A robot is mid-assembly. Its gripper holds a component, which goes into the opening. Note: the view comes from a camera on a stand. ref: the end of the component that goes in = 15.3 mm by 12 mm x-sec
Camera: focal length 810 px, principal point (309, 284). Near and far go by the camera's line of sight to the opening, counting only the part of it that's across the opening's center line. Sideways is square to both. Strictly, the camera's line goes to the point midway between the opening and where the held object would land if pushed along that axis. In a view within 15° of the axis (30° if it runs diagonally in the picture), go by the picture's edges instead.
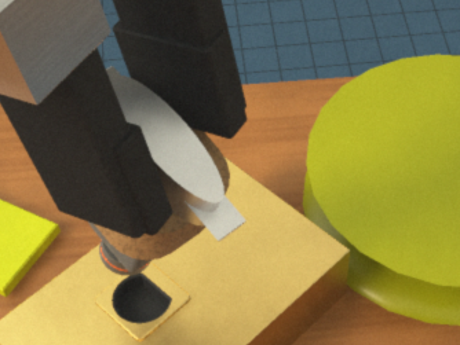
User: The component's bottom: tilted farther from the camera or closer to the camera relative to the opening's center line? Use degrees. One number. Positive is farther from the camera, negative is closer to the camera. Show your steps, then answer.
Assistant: Bottom at (125, 252)
50 mm back along its center line: (153, 176)
If it were straight, that would be at (89, 134)
The difference has a component of 46.4 px closer to the camera
At about 3.15 px/mm, that's 46.4 / 3.15 = 14.7 mm
Its top leans asin(14.7 / 50) = 17° that way, so its bottom points farther from the camera
Answer: 17
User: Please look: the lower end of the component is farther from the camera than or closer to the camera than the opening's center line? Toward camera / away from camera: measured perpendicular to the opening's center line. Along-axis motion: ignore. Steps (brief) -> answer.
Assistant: Bottom at (125, 252), opening at (142, 297)
Gap along the axis ≈ 23.5 mm
Pushed straight in, it lands at (138, 294)
Its miss has a component of 4.1 px farther from the camera
Scale that way ≈ 2.65 px/mm
Offset = 4.1 / 2.65 = 1.5 mm
Answer: Farther
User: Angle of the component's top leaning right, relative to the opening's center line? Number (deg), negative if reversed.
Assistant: 13
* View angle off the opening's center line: 33°
